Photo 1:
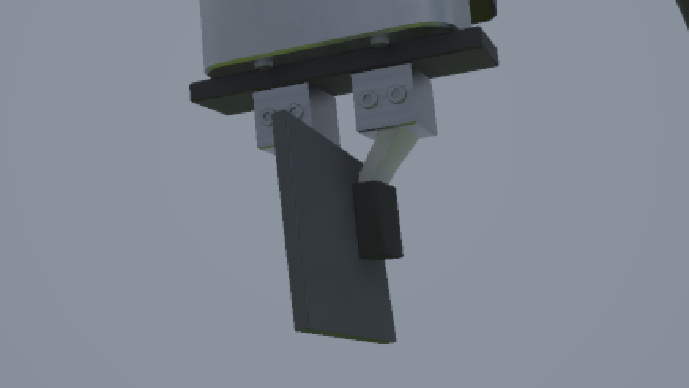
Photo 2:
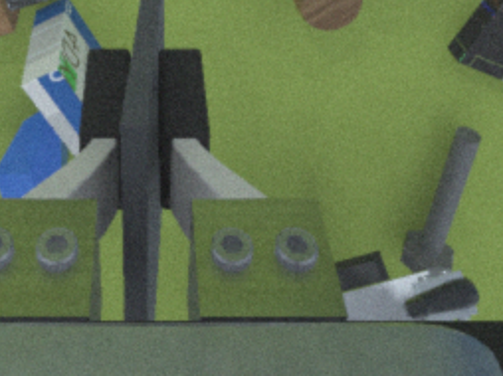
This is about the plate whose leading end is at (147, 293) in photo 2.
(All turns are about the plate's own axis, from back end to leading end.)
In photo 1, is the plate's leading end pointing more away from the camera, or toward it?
Toward
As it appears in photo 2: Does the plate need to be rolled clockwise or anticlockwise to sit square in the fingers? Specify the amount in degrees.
4° anticlockwise
